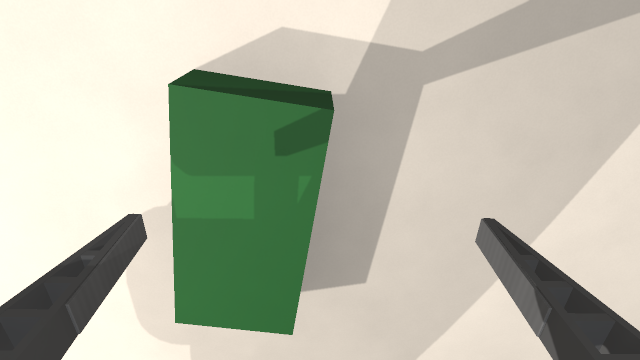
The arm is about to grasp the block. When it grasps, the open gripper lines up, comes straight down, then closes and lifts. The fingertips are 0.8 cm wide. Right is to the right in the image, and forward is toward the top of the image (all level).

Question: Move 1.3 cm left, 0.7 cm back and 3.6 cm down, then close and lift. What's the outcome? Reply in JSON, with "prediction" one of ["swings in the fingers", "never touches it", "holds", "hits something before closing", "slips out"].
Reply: {"prediction": "holds"}
